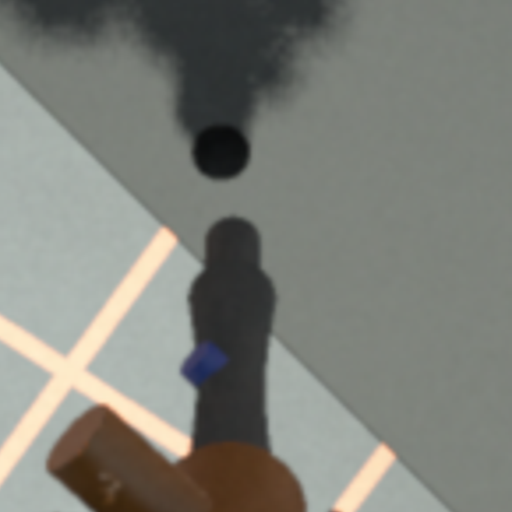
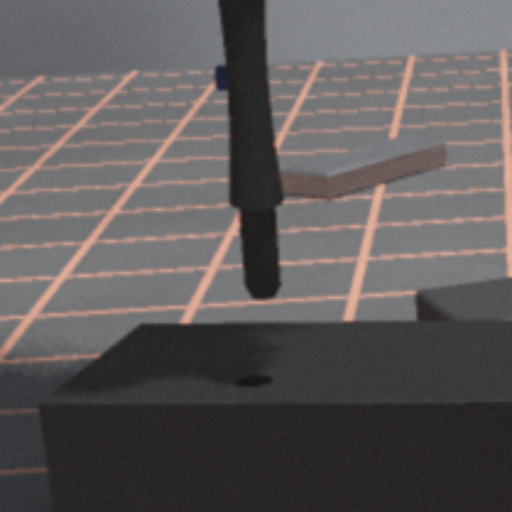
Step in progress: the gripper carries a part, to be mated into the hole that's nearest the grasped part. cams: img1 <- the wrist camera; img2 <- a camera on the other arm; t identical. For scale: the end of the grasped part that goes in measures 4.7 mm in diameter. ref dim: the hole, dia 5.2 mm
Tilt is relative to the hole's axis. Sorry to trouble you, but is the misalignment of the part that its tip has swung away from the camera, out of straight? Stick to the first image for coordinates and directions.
No
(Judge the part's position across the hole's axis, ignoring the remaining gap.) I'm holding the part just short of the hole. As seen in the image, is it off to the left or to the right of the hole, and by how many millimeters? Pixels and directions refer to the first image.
To the right, 0.7 mm
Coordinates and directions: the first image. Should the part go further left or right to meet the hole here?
left
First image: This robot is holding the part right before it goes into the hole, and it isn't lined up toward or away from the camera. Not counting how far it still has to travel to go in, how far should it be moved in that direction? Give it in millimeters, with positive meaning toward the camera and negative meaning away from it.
+3.9 mm
